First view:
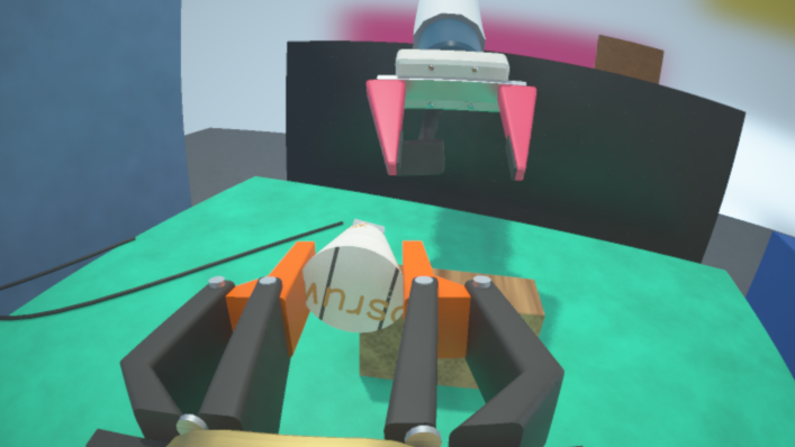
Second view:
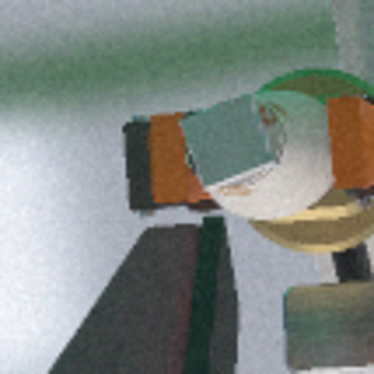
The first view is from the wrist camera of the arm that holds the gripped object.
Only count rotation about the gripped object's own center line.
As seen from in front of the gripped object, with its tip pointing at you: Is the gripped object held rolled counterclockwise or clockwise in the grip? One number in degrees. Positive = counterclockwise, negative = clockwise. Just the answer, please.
16
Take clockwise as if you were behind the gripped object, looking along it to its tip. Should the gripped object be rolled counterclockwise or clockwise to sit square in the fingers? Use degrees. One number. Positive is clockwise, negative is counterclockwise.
-16
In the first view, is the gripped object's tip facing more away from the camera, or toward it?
away
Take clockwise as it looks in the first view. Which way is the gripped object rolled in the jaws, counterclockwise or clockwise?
clockwise
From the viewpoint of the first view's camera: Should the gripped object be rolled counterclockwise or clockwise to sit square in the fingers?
counterclockwise
